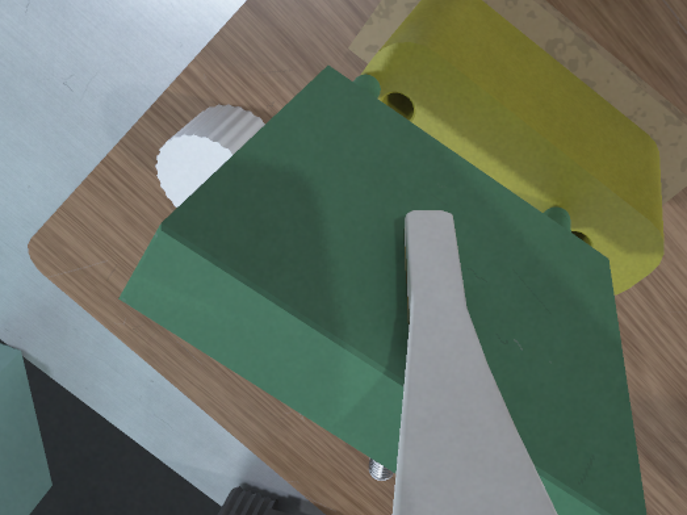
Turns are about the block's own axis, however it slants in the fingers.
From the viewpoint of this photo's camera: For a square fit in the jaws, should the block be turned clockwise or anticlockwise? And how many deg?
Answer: 29 deg anticlockwise
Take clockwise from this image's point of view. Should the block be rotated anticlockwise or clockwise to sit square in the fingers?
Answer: anticlockwise
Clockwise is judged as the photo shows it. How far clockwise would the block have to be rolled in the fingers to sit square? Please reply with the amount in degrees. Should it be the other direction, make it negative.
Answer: -29
